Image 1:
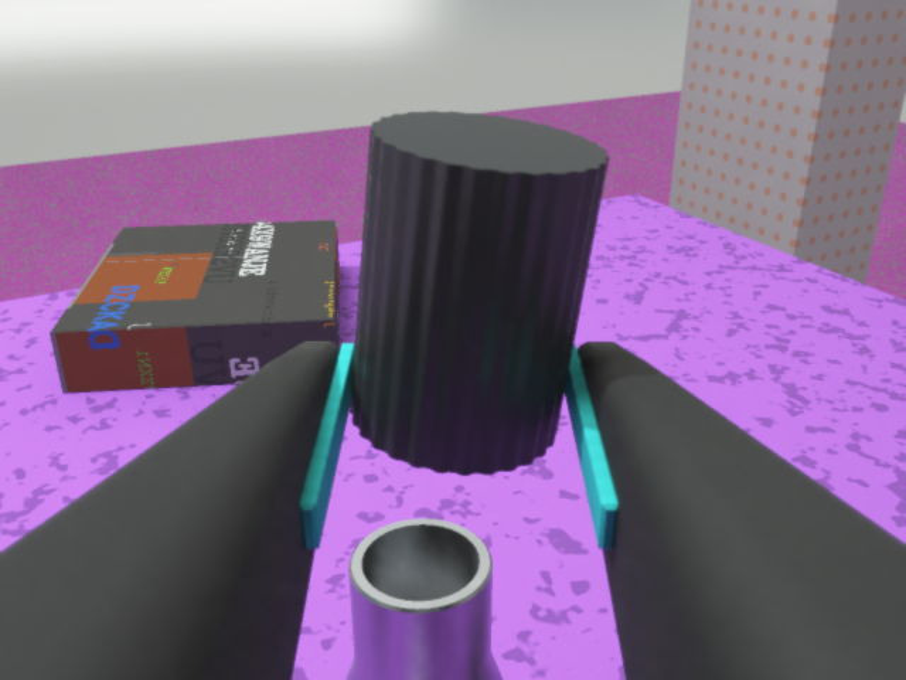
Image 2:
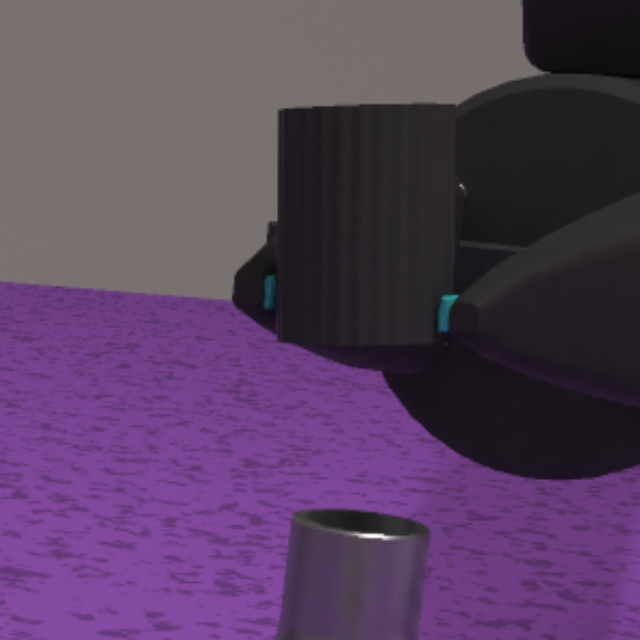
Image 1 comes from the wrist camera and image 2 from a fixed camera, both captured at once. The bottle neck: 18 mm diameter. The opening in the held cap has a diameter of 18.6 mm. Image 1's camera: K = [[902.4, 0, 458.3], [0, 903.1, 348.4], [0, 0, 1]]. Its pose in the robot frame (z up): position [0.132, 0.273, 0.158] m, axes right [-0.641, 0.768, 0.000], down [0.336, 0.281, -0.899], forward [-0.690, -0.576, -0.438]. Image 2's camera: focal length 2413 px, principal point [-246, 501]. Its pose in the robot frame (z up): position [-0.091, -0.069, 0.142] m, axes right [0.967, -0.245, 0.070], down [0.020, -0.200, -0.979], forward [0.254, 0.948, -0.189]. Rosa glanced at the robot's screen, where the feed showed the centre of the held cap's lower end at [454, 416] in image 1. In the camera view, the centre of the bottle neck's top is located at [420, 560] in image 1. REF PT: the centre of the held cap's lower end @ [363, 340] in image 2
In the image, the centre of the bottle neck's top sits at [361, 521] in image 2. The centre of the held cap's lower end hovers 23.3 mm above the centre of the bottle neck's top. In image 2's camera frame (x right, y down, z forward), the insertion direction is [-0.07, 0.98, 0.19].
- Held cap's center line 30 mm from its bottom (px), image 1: [489, 143]
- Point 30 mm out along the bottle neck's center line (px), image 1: [415, 343]
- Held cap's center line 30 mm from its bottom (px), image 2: [366, 111]
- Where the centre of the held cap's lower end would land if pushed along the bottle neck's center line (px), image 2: [343, 512]
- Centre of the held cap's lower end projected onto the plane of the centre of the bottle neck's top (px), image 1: [454, 583]
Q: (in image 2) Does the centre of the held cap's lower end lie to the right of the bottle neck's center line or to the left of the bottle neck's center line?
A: Left
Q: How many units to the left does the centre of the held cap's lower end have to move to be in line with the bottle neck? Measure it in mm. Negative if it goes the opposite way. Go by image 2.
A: -2
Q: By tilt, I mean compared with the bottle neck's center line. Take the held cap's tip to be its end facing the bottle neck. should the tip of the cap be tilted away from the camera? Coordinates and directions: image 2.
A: yes
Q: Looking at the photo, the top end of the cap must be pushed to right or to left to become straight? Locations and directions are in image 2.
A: right
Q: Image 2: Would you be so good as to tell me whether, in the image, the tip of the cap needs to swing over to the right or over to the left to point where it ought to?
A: It needs to swing 6° over to the left.
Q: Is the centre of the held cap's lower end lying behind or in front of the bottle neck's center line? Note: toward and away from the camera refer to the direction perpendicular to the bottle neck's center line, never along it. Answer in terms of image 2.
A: Behind
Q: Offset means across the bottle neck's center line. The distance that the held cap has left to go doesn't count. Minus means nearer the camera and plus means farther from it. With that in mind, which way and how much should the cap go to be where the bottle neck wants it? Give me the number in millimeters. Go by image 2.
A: -5 mm
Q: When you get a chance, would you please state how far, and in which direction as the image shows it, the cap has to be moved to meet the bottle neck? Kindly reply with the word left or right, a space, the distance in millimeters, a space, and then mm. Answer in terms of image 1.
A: left 4 mm
